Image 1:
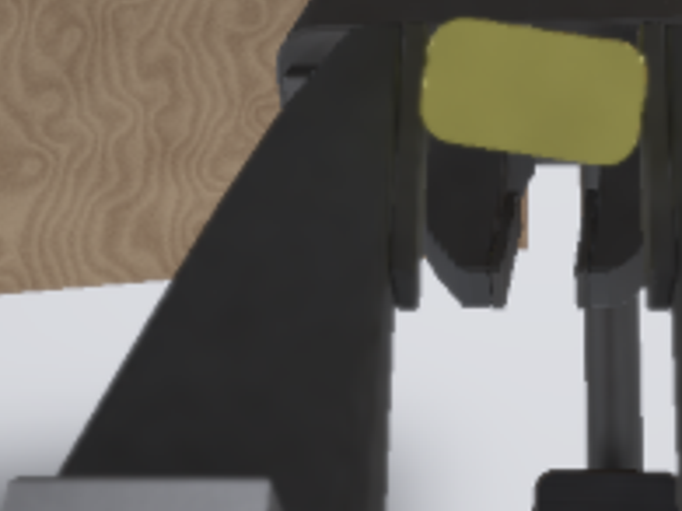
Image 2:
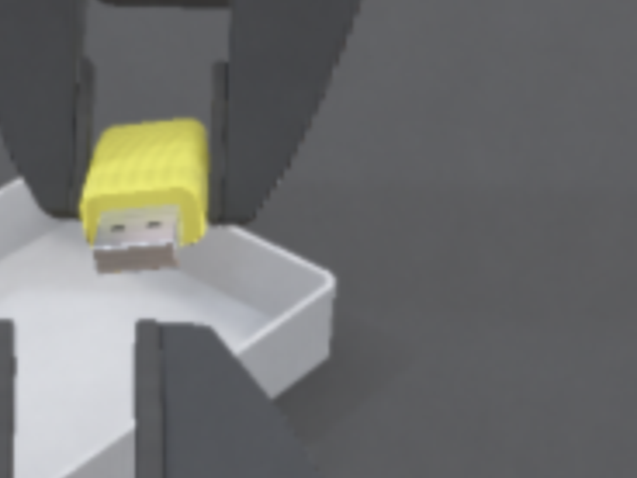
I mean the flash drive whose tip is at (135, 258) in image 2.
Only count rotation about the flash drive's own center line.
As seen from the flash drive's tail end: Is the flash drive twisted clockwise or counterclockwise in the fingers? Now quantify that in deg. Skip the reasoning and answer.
8.6° clockwise

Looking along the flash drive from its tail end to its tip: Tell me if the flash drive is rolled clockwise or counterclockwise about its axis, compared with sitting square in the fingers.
Clockwise
